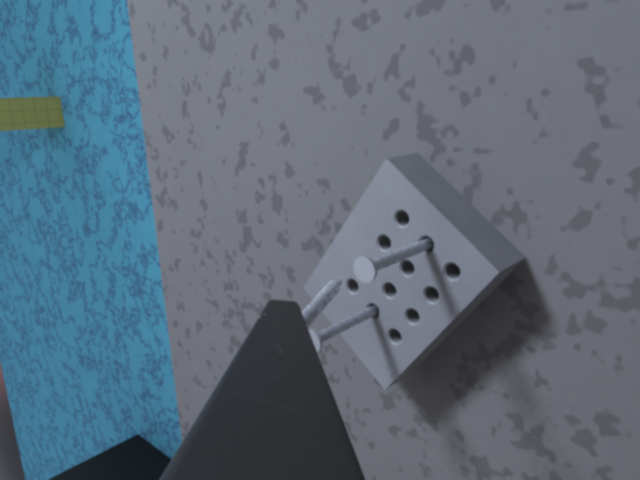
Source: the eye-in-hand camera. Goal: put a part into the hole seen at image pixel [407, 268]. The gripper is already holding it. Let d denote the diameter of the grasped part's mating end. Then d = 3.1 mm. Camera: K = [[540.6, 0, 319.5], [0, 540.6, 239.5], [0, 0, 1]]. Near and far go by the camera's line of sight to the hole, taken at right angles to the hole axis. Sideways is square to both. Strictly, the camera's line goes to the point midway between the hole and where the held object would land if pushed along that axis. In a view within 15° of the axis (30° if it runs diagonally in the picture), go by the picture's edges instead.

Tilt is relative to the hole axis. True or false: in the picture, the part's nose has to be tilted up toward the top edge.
False
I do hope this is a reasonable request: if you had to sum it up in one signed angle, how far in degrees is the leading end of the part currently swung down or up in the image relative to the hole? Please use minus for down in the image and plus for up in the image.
+13°
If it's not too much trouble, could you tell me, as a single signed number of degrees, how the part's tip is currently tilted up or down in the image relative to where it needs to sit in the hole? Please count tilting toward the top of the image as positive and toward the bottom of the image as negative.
+13°
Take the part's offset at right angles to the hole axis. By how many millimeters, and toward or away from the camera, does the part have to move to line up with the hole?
9 mm away from the camera.
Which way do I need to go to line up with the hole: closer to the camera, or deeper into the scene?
Deeper into the scene.
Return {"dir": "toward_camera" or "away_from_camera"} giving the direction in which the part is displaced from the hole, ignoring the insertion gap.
{"dir": "toward_camera"}
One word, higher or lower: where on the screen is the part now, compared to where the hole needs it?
higher
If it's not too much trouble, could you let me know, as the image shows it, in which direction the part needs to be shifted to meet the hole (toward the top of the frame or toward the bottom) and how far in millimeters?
Toward the bottom of the frame, 4 mm
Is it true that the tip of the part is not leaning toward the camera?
Yes
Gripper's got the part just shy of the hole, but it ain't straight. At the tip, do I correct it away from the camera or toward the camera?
Toward
